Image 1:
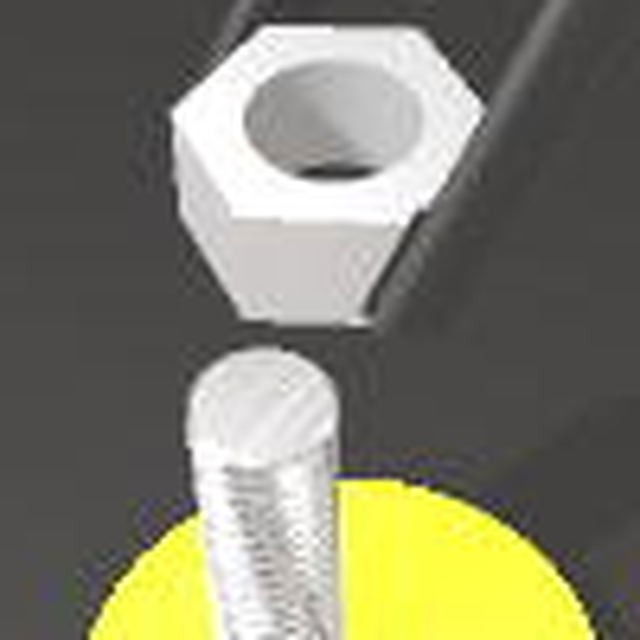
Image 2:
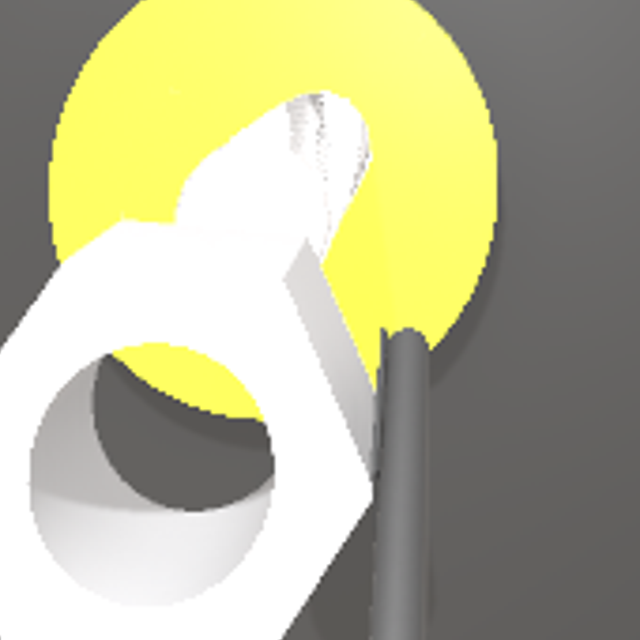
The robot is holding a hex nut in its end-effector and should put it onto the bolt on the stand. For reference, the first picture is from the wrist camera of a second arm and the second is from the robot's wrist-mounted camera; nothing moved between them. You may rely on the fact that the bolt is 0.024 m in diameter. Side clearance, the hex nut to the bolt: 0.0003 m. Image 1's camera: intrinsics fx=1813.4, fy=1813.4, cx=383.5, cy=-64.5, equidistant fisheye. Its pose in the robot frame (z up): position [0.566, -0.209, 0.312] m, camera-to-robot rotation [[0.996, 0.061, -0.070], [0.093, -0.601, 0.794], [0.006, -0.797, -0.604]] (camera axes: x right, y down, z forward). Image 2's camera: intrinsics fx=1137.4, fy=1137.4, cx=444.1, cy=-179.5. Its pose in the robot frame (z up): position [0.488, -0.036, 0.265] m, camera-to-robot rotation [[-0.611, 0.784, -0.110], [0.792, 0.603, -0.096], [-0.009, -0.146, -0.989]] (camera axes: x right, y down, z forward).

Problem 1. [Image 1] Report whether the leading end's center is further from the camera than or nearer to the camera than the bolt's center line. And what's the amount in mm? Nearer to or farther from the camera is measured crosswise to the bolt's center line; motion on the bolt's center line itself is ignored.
further, 6 mm
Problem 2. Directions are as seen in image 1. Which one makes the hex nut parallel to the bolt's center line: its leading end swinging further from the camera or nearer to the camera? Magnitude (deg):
0 degrees
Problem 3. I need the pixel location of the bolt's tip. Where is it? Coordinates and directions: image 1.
(262, 403)
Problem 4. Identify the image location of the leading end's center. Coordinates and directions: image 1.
(335, 223)
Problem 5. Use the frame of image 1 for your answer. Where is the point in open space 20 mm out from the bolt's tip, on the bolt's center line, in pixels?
(256, 318)
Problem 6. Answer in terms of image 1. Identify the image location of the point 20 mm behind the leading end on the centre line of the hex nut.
(333, 120)
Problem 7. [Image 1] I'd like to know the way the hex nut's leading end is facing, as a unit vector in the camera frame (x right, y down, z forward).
[-0.01, 0.80, 0.60]
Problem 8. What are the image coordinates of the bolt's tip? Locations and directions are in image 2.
(252, 221)
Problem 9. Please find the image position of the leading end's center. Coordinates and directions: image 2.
(197, 398)
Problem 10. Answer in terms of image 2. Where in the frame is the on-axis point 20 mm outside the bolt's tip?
(224, 253)
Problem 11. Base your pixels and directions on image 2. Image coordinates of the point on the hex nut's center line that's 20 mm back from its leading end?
(152, 471)
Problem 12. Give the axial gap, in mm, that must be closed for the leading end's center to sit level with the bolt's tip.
33 mm
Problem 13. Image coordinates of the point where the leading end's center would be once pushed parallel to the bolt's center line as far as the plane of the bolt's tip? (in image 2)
(248, 317)
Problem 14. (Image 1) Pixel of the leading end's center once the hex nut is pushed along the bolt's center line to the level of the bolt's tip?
(337, 369)
